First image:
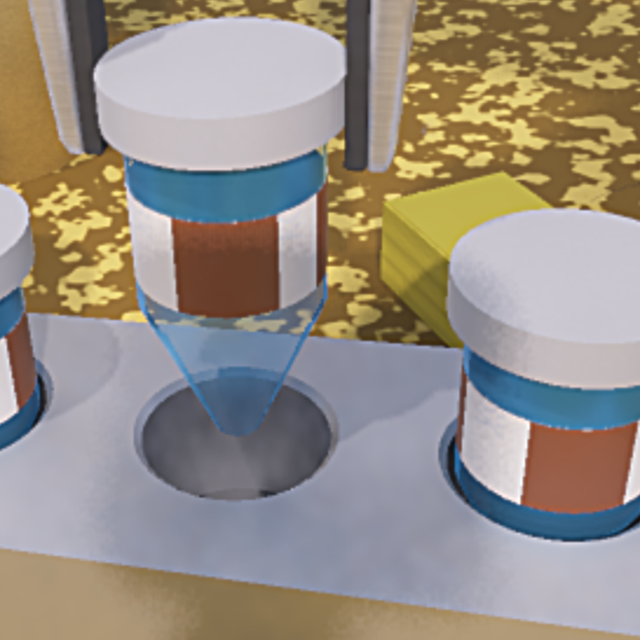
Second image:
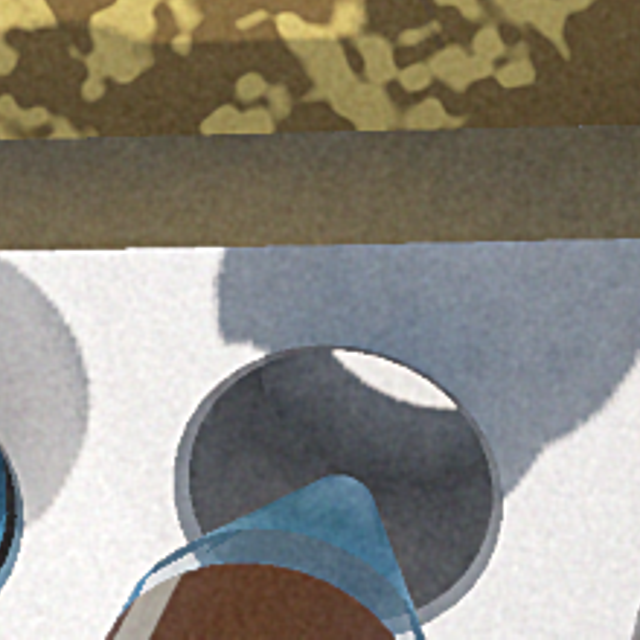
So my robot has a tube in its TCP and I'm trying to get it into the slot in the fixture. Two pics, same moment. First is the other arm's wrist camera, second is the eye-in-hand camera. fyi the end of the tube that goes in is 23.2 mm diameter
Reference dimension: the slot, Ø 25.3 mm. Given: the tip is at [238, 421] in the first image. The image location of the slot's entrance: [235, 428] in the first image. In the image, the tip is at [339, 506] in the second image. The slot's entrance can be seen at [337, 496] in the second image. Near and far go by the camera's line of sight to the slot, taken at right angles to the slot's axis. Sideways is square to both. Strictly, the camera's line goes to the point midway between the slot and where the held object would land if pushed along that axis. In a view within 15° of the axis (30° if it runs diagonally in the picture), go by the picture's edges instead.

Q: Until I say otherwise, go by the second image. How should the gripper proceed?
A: It's lined up and straight, so push it straight in.
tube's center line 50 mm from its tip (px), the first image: [220, 71]
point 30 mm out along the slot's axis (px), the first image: [225, 236]
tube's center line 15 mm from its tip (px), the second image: [293, 621]
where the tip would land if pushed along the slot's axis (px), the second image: [343, 497]
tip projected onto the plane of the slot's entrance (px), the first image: [238, 429]
